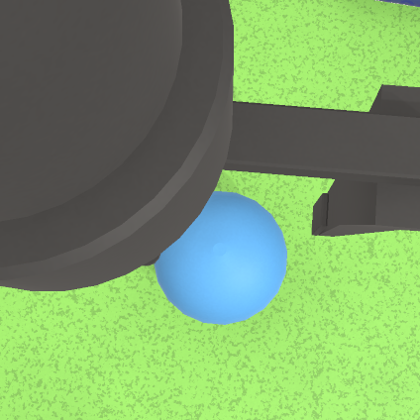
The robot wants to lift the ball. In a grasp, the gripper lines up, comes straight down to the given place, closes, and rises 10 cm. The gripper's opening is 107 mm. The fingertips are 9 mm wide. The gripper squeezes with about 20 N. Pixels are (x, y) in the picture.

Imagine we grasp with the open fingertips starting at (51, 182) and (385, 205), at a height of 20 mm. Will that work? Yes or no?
No
